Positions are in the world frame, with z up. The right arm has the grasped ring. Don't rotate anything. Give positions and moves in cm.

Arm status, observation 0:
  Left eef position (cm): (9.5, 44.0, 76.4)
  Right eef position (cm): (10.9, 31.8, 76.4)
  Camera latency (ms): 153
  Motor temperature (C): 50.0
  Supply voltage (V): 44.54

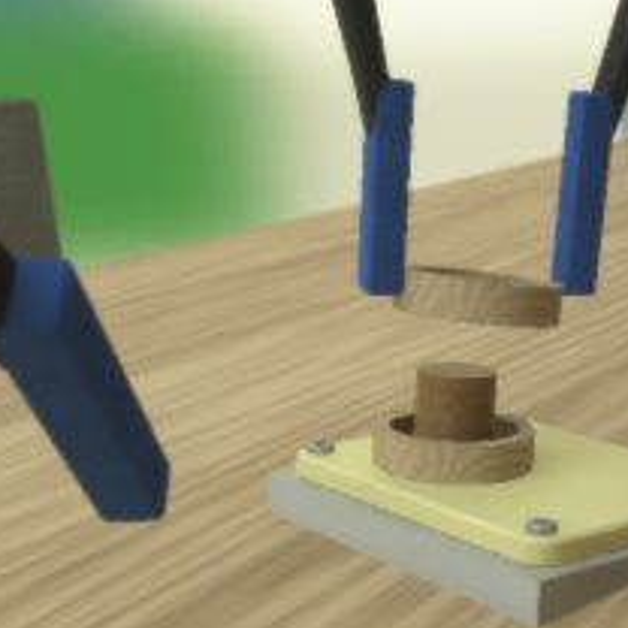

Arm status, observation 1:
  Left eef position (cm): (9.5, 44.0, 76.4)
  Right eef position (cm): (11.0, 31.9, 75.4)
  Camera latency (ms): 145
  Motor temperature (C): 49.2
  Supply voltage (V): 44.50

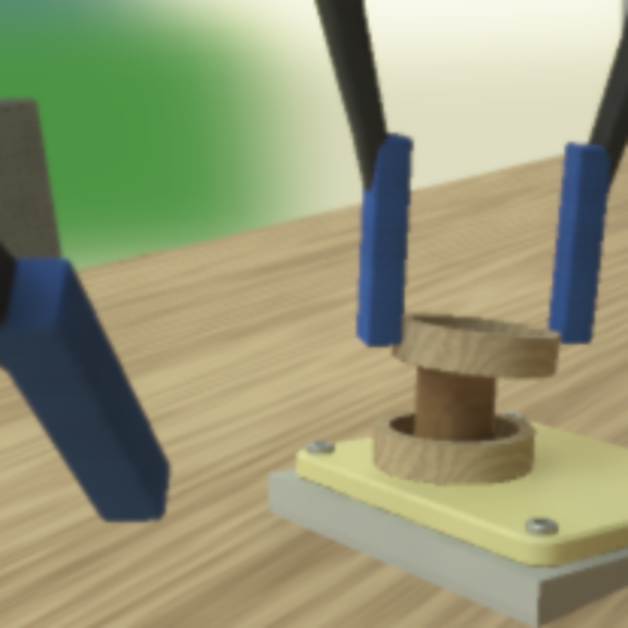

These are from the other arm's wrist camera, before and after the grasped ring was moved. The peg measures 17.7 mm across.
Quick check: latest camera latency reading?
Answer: 145 ms
